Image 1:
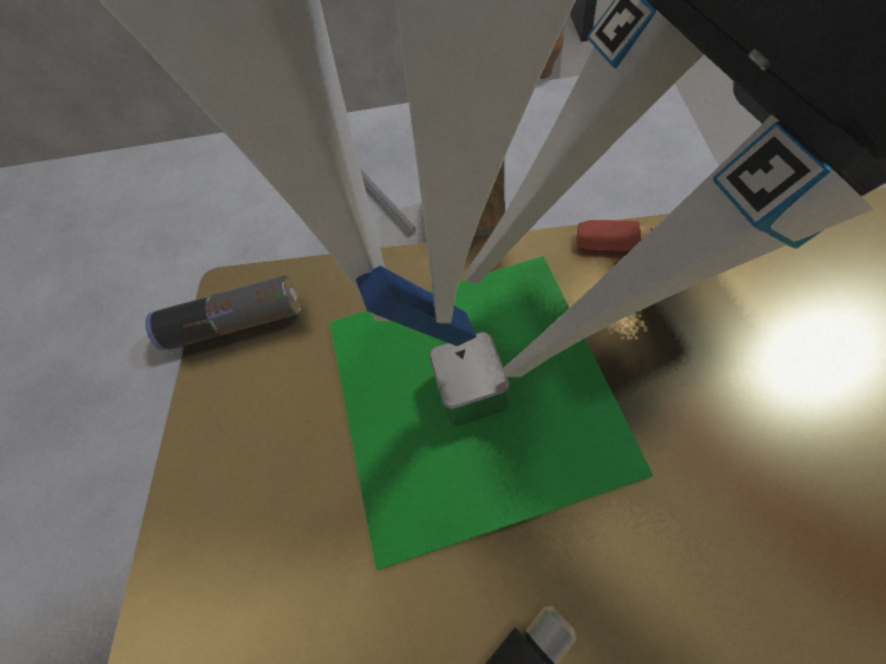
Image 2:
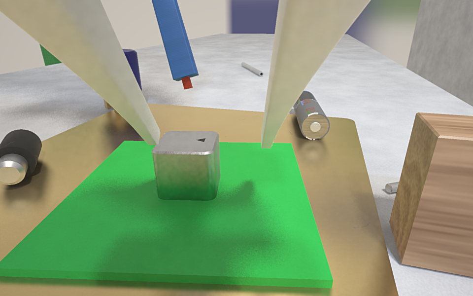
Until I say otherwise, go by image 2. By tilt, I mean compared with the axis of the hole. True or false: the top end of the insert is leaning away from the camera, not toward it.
True
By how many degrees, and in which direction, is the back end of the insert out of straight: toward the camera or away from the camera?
19°, away from the camera
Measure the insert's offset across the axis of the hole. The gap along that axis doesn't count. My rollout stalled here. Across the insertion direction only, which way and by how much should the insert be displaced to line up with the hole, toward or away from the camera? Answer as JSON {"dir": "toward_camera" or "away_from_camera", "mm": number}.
{"dir": "away_from_camera", "mm": 2.0}
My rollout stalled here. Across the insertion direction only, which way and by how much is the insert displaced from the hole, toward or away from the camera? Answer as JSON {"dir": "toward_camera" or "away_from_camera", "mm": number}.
{"dir": "toward_camera", "mm": 2.0}
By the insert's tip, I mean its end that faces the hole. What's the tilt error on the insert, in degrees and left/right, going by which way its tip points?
12° right
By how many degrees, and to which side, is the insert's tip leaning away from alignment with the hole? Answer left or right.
12 degrees, right
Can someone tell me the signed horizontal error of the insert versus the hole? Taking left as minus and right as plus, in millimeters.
-4.2 mm
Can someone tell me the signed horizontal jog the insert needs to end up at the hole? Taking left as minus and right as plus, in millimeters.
+4.2 mm
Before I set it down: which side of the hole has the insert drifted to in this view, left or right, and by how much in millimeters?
Left, 4.2 millimeters
